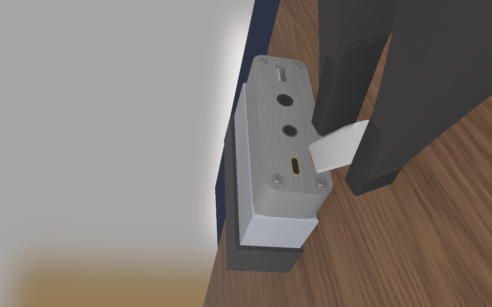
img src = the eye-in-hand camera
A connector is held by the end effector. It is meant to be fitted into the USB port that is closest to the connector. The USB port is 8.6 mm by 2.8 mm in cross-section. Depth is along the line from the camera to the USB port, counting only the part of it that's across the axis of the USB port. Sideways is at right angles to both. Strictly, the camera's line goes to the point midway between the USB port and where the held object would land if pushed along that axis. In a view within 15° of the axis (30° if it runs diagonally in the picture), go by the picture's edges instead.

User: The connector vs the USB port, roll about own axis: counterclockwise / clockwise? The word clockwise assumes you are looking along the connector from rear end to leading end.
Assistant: counterclockwise
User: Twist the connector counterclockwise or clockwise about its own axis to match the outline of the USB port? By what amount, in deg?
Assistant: clockwise, 19°
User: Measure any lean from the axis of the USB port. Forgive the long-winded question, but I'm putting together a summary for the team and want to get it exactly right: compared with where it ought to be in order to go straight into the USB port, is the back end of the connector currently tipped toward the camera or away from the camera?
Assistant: Toward
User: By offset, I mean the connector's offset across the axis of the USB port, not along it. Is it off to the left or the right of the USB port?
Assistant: right
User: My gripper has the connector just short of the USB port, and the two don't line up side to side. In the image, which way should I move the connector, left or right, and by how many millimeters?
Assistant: Left, 5.5 mm
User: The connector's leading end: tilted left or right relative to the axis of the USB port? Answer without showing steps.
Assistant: left
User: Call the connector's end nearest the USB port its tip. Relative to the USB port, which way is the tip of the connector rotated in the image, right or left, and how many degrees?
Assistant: Left, 13 degrees
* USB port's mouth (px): (295, 165)
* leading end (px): (313, 159)
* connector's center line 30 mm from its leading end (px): (345, 147)
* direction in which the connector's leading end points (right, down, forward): [-0.18, 0.16, 0.97]
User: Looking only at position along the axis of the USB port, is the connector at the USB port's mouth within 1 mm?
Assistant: no
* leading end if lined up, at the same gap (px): (301, 154)
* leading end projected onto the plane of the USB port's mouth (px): (307, 170)
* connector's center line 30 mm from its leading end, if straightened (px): (342, 108)
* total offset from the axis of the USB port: 0.0056 m
